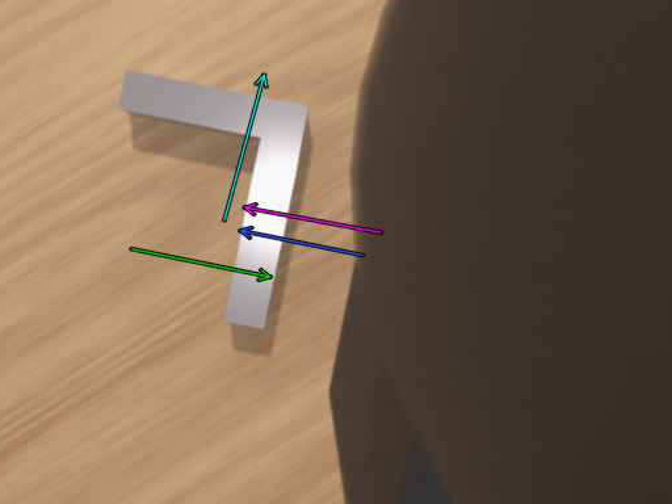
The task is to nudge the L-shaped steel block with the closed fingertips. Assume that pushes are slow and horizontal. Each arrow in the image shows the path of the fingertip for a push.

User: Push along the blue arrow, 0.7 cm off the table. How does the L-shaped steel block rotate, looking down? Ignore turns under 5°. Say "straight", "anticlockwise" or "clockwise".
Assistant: clockwise
